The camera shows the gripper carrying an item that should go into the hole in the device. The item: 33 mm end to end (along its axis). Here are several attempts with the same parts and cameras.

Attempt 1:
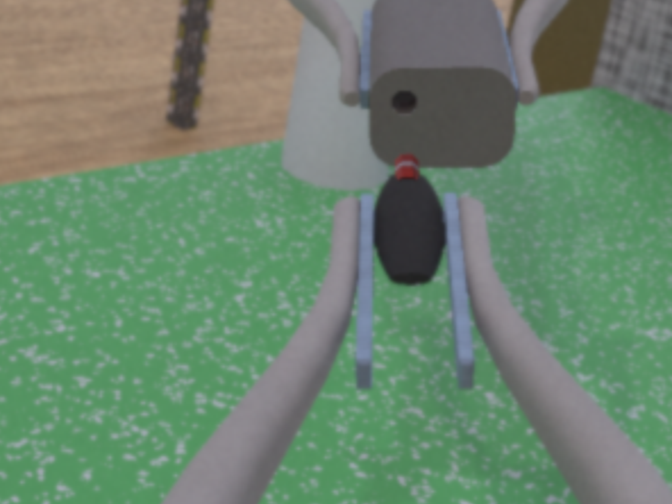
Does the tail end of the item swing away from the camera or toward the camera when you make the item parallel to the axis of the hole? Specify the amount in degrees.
0°
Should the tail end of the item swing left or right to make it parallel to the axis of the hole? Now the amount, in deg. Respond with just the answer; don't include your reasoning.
0°
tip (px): (406, 163)
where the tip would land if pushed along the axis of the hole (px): (404, 102)
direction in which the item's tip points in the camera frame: [0.00, -0.45, 0.89]

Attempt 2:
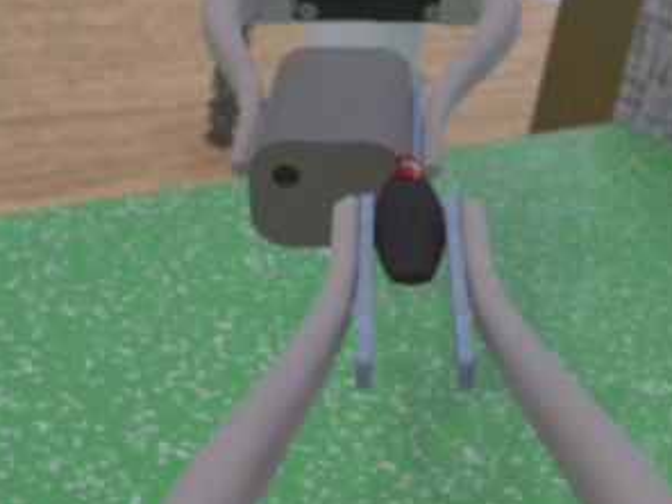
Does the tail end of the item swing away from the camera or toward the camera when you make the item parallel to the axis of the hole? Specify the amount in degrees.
0°
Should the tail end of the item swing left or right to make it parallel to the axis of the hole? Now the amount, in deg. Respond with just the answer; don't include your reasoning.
3° left
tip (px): (406, 163)
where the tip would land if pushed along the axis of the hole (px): (407, 158)
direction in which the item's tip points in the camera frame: [0.00, -0.45, 0.89]

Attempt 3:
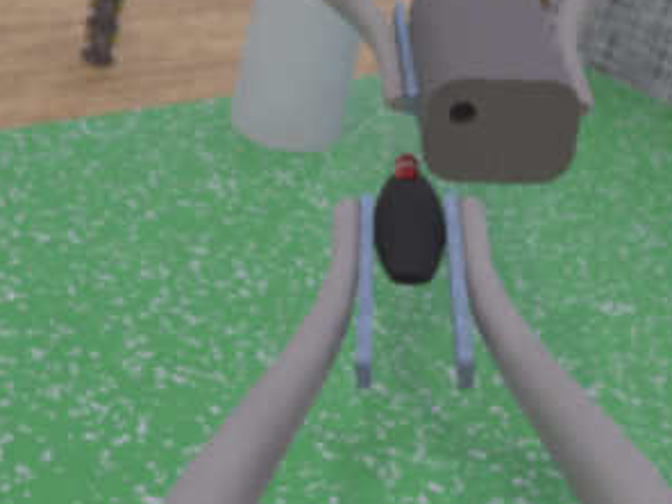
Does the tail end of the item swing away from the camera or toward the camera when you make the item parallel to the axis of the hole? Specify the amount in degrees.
3° away
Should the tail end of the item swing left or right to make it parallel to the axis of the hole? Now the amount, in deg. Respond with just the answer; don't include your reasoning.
2° right
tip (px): (406, 163)
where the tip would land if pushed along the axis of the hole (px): (403, 135)
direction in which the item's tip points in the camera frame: [0.00, -0.45, 0.89]

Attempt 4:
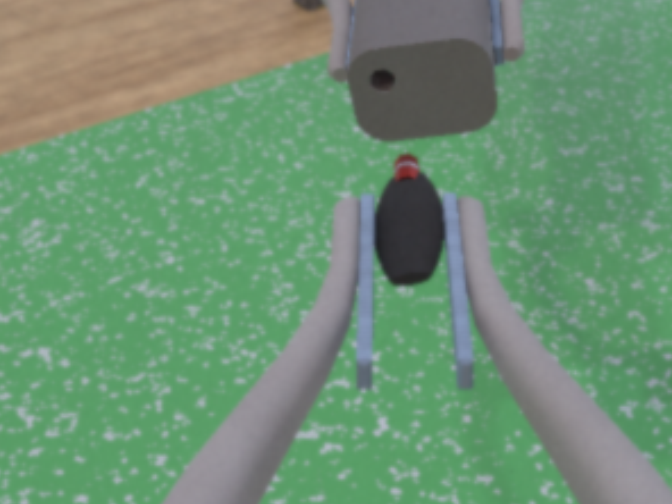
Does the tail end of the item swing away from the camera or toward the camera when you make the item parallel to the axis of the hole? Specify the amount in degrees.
7° away
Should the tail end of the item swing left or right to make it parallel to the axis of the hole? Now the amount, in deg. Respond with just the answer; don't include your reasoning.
2° left
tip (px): (406, 163)
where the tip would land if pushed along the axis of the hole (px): (410, 77)
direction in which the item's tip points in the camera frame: [0.00, -0.45, 0.89]

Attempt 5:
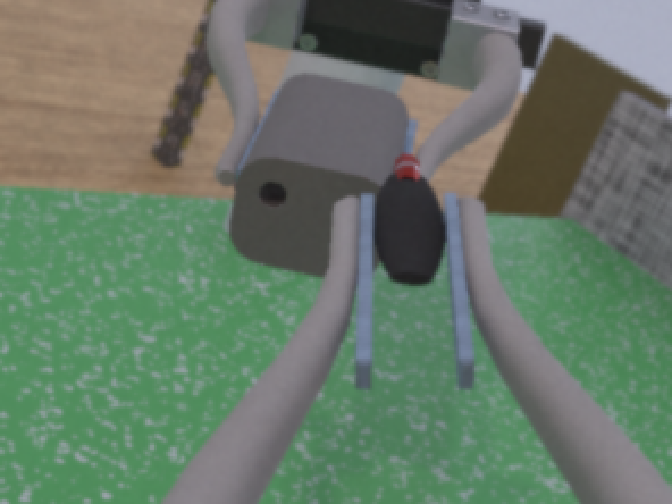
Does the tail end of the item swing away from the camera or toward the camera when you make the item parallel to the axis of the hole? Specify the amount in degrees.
3° toward
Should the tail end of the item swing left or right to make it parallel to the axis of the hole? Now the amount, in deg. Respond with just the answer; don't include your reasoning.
6° left
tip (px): (406, 163)
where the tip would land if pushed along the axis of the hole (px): (406, 163)
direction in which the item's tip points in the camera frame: [0.00, -0.45, 0.89]

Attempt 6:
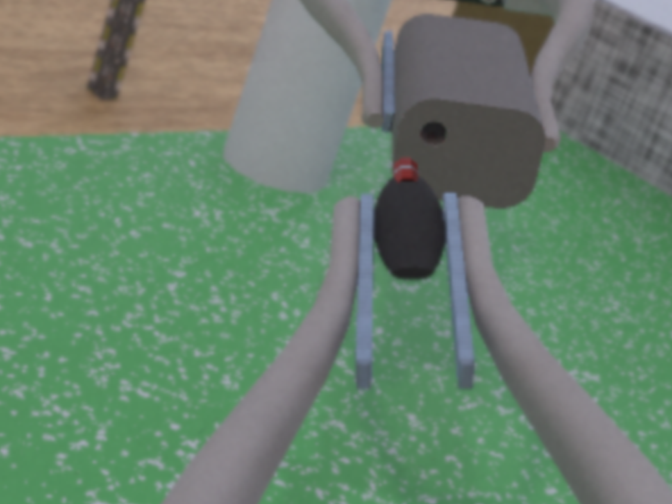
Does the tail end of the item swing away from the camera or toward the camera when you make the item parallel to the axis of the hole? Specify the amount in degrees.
3° away
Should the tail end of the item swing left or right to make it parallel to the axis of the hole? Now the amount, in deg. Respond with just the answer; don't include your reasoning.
1° left
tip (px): (405, 168)
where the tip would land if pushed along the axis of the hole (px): (403, 117)
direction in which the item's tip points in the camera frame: [-0.01, -0.40, 0.92]
